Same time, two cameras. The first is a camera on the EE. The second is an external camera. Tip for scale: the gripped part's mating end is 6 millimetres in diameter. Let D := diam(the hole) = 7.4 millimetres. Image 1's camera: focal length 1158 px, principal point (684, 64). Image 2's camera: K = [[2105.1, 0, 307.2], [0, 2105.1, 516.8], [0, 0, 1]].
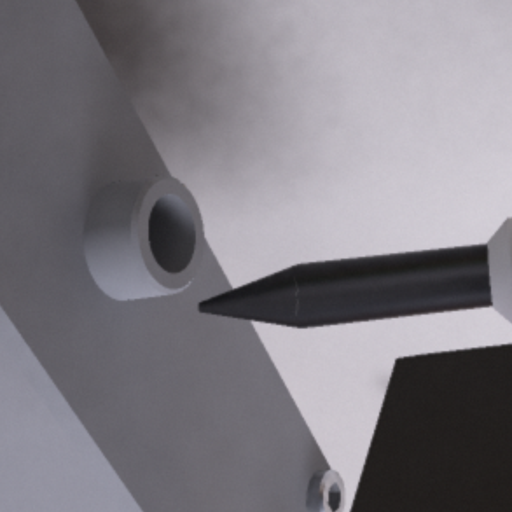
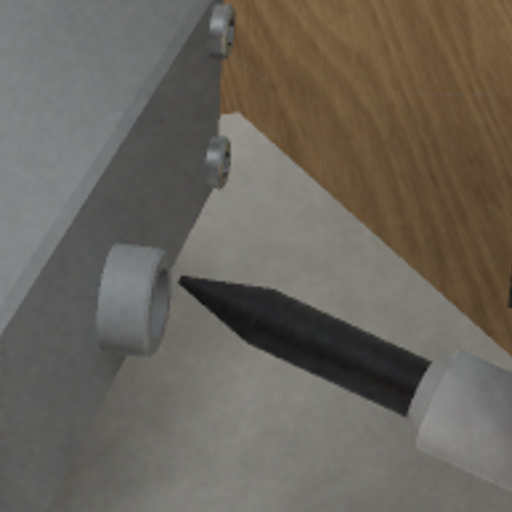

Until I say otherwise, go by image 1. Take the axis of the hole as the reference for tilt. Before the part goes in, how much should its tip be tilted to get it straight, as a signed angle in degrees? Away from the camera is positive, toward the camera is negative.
+17°
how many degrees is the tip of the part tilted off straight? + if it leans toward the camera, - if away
+17°
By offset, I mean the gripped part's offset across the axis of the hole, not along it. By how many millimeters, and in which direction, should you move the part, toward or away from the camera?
1.6 mm away from the camera
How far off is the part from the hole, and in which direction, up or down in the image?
7.0 mm down
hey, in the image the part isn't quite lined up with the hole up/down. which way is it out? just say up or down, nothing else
down
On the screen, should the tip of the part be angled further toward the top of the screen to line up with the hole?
No
